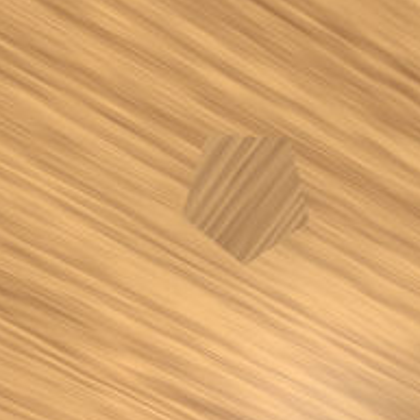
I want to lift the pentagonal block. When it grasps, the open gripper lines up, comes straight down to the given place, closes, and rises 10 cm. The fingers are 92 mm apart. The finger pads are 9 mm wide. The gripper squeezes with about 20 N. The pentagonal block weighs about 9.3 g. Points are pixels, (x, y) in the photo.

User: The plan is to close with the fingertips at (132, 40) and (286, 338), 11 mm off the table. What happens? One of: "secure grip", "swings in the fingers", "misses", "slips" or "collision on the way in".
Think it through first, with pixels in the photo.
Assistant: Way in: clear.
The fingers overlap it by 7 mm from their tips.
Width at the pads: 33 mm
Once gripped, the pads press on it about 20° from head-on.
Weight: about 9.3 g
Center of mass: (247, 197), 9 mm horizontally from the middle of where it's gripped
The pads can hold that.
Answer: secure grip
